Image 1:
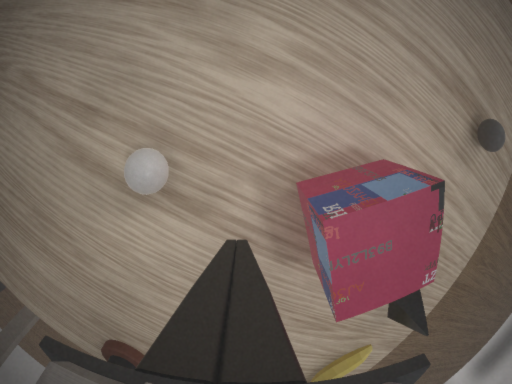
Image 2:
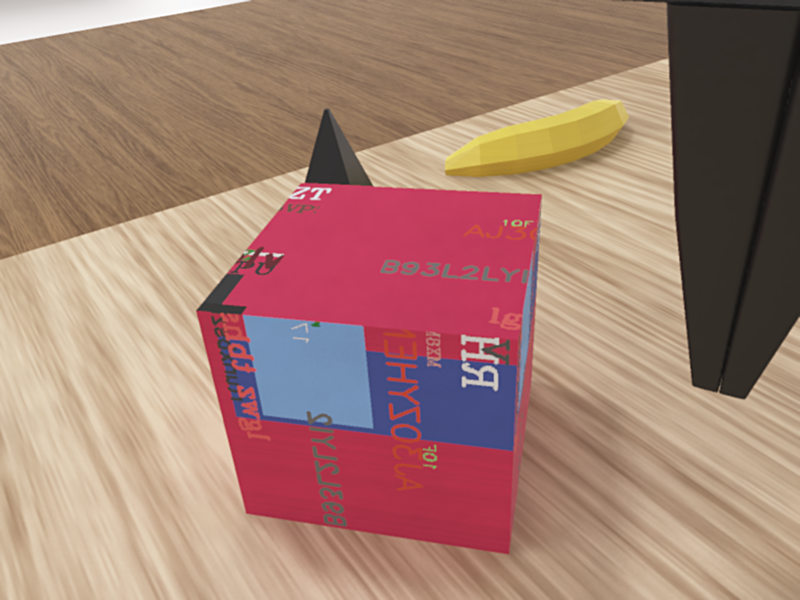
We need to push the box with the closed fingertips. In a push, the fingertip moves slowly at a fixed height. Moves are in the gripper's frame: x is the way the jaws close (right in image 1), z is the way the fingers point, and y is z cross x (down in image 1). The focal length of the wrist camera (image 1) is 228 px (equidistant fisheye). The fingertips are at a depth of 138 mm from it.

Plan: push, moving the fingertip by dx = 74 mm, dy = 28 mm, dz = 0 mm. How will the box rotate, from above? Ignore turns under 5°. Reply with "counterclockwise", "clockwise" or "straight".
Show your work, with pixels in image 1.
The push goes from (237, 250) to (342, 280).
In image 1, it goes mostly right.
The center of mass is at (367, 232). Projected to the push's height, it's at (382, 247).
The push's line passes below the center of mass.
Pushing right, below the center of mass, turns it counterclockwise.
Answer: counterclockwise

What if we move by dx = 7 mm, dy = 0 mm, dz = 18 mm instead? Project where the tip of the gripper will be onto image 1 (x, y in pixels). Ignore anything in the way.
(249, 236)

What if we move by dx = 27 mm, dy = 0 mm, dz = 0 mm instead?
(280, 250)
